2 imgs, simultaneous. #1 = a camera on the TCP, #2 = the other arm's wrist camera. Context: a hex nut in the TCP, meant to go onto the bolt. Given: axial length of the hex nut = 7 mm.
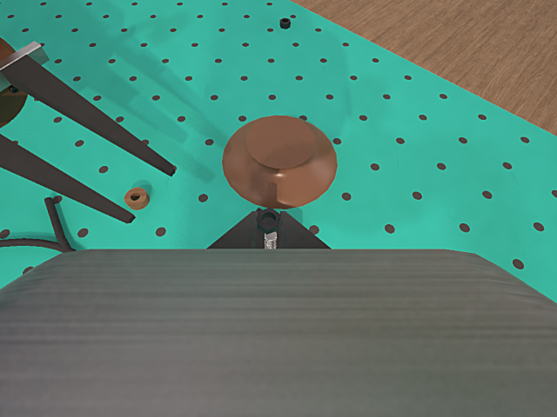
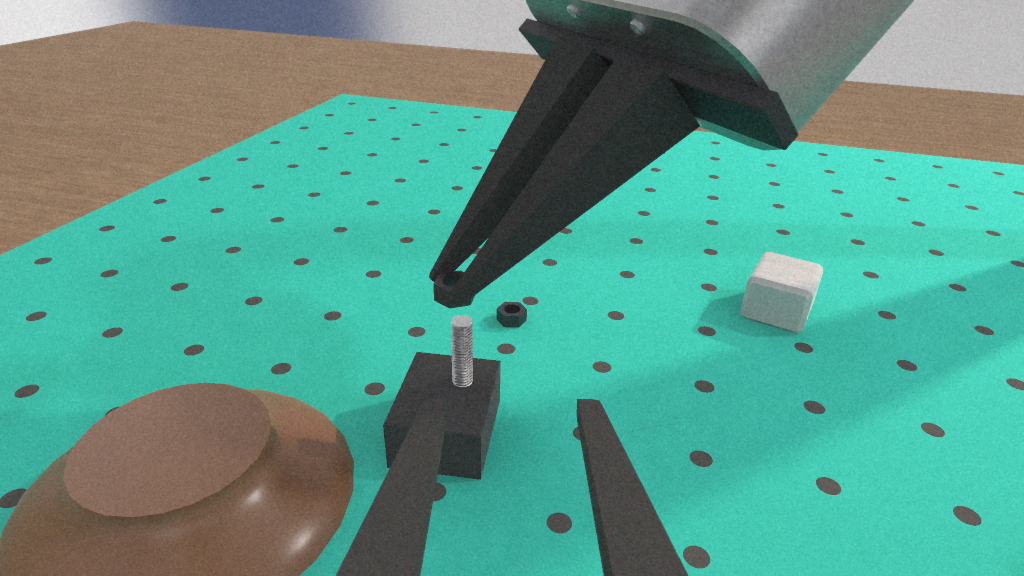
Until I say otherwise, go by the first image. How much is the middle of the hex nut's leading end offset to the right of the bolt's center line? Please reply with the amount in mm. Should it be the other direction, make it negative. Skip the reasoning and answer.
-1.3
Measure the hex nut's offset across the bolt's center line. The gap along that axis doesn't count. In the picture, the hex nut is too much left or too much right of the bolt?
Too much left
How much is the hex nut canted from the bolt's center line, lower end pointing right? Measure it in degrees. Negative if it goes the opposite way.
0.0
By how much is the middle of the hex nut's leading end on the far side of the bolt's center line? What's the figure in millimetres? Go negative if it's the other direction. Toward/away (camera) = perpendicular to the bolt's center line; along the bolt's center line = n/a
2.9
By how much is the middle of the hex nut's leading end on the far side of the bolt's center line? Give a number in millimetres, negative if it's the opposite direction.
2.9
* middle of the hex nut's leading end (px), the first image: [268, 223]
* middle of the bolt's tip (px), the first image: [270, 234]
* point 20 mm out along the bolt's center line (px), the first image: [271, 221]
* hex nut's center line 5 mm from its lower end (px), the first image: [268, 219]
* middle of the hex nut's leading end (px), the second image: [455, 297]
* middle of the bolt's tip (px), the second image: [461, 320]
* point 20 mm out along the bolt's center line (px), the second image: [460, 271]
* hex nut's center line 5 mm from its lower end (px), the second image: [454, 285]
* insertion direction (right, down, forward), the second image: [-0.03, 0.86, 0.51]
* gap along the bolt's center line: 10.9 mm
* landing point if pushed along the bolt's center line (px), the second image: [455, 324]
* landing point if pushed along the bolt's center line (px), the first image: [268, 230]
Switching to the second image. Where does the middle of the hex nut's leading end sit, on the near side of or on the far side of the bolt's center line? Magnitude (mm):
2.4 mm to the near side
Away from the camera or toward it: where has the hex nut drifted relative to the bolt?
Toward it
